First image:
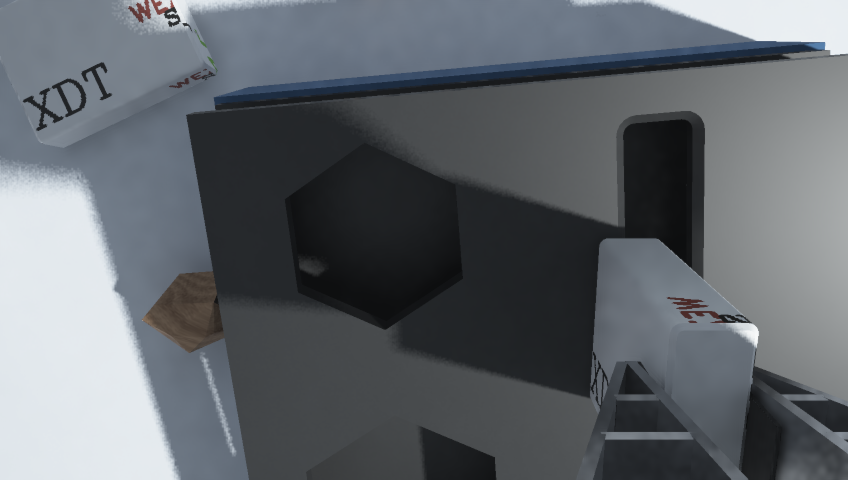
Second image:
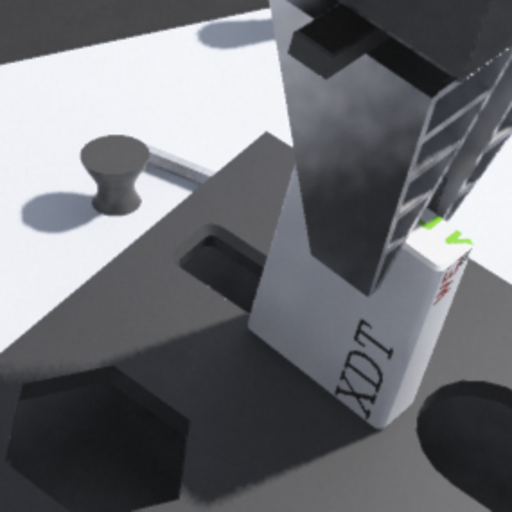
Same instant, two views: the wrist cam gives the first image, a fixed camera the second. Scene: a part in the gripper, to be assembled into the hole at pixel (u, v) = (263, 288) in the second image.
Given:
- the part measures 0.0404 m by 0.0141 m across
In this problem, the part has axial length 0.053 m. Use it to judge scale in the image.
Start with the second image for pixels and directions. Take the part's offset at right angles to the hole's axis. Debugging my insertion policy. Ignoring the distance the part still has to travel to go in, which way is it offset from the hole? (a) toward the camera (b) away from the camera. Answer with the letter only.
a
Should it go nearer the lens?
No
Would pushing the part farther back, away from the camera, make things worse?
No
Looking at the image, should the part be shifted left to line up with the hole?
Yes
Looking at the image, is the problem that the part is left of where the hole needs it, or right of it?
It's right of it.
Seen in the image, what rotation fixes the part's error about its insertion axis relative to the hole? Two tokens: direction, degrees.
anticlockwise 5
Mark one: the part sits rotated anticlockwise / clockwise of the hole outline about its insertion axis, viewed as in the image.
clockwise
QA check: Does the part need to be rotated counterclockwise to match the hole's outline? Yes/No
Yes
